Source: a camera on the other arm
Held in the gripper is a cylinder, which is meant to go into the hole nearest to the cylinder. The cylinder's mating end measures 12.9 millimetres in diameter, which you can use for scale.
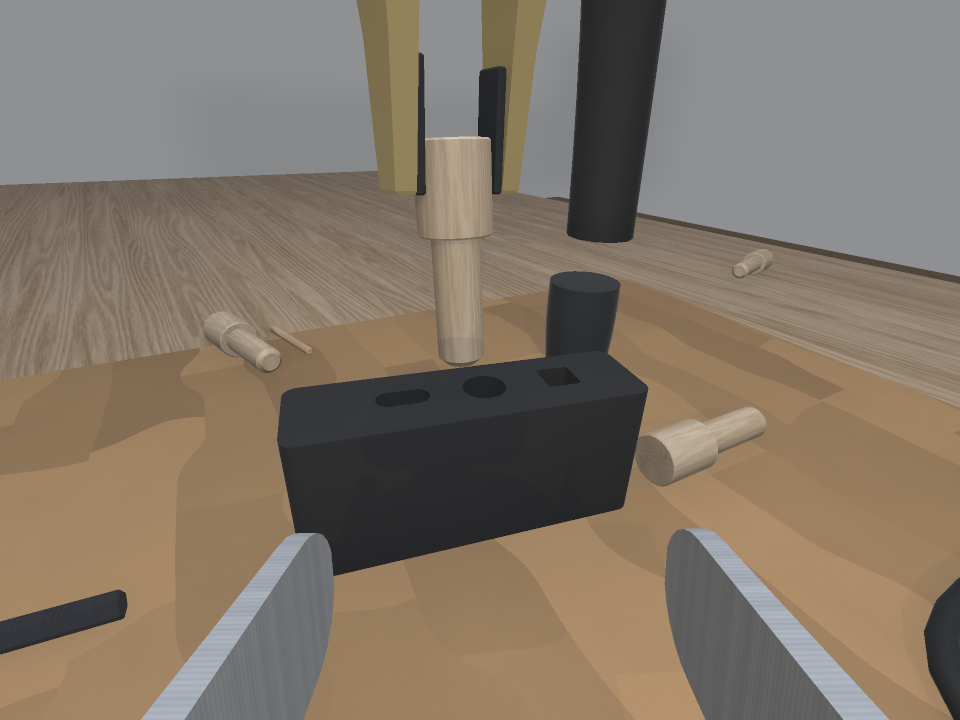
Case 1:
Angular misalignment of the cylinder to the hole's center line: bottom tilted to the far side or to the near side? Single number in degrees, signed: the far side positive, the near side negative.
-5
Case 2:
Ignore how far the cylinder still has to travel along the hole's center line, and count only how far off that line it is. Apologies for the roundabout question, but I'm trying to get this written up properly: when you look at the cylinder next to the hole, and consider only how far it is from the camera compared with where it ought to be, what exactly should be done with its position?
Move it farther from the camera
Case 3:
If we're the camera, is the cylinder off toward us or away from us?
toward us
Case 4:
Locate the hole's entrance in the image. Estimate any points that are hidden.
(484, 386)
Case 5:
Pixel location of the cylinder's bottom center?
(461, 360)
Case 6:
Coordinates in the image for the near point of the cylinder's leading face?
(461, 366)
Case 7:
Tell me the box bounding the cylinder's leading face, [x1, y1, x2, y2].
[446, 354, 476, 366]
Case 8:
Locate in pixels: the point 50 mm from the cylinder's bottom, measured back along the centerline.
(452, 173)
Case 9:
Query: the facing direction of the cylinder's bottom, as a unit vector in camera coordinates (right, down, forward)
[0.03, 0.93, 0.37]
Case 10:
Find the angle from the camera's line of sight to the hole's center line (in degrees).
60°
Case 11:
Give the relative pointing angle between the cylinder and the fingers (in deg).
3°
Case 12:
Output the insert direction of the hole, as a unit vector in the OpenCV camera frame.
[-0.03, 0.90, 0.44]
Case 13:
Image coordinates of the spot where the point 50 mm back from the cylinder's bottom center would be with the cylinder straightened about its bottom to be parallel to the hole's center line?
(463, 174)
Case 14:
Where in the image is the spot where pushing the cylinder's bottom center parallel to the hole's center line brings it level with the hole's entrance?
(461, 391)
